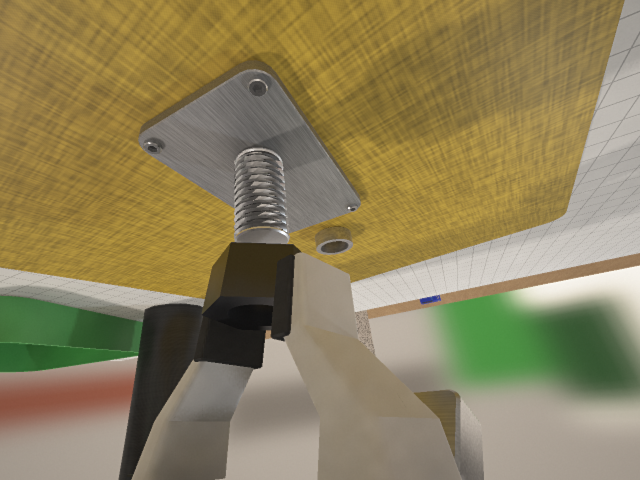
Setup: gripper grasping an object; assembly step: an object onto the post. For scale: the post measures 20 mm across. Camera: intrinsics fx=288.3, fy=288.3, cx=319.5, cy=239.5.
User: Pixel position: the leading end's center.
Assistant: (267, 267)
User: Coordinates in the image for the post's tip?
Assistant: (262, 241)
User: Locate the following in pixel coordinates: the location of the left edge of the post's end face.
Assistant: (236, 243)
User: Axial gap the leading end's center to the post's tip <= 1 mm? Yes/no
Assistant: no
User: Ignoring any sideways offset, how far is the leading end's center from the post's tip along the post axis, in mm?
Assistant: 10.0 mm
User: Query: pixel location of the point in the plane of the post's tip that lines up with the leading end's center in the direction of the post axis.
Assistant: (266, 241)
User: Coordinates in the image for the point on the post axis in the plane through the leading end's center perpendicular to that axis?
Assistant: (263, 268)
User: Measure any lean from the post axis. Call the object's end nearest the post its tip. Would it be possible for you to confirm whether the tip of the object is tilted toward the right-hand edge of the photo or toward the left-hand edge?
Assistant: It is tilted toward the right-hand edge.
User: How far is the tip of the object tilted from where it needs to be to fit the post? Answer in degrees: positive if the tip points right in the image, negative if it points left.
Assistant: +8°
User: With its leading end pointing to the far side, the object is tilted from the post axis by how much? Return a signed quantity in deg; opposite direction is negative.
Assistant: 6
